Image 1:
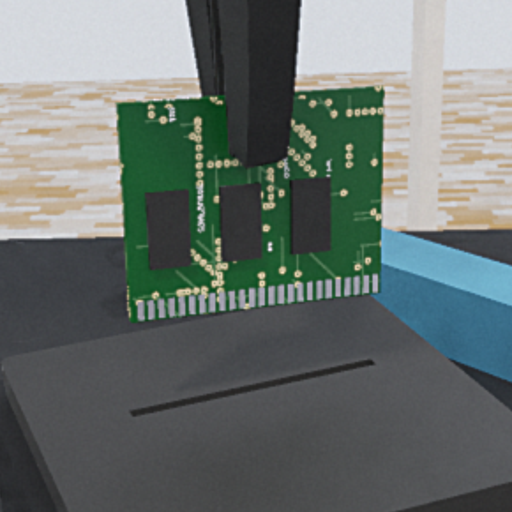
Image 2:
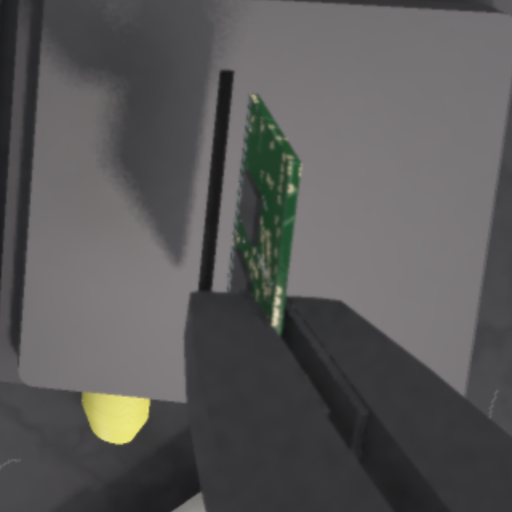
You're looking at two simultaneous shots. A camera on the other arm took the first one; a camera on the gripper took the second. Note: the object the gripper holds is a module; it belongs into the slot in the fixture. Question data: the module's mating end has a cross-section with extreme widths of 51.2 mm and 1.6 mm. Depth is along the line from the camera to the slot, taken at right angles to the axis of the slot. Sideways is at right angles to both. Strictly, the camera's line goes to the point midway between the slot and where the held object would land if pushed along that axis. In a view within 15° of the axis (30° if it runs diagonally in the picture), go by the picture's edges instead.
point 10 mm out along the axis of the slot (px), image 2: (227, 218)
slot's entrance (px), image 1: (255, 386)
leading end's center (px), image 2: (237, 230)
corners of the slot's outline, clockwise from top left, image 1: (128, 410), (370, 358), (376, 364), (132, 417)
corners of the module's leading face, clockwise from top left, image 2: (248, 95), (257, 97), (227, 360), (218, 358)
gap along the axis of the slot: 0.0173 m
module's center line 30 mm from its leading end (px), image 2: (264, 302)
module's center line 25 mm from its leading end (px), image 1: (255, 176)
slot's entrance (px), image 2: (214, 196)
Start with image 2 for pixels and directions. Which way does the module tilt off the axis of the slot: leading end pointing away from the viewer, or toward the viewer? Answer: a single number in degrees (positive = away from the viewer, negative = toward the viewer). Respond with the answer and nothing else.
7
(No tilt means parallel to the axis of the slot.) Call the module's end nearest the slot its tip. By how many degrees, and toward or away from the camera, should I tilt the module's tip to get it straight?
7 degrees, toward the camera.
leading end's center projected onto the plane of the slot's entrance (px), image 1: (261, 385)
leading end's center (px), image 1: (258, 306)
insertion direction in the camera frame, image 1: [0.04, 0.86, 0.51]
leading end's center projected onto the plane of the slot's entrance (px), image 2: (215, 190)
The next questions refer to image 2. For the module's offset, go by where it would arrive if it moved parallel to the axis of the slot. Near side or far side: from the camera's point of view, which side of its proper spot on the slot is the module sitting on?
Near side
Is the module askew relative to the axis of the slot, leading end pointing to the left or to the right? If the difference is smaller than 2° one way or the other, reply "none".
right
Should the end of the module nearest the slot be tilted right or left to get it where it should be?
left
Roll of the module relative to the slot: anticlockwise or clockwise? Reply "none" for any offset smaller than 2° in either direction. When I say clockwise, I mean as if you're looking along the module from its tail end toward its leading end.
none
